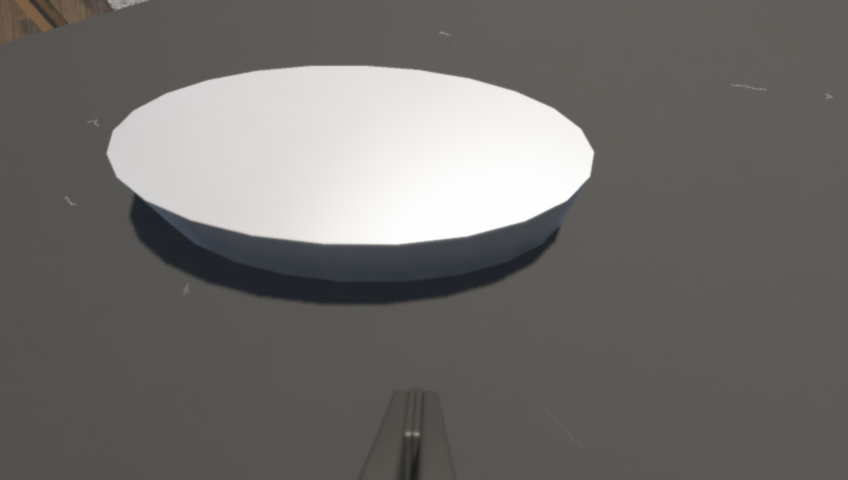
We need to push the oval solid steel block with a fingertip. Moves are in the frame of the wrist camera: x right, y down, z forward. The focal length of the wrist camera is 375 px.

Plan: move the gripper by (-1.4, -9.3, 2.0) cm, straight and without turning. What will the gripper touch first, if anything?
The oval solid steel block
